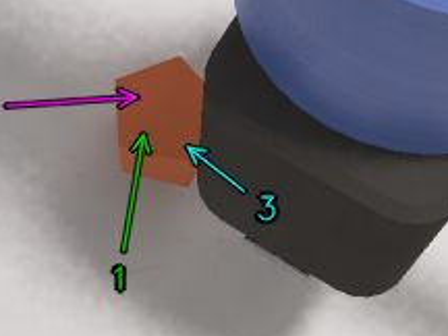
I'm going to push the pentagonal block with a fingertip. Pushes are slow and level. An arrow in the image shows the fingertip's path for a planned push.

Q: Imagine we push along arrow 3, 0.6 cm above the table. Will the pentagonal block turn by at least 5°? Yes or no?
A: No
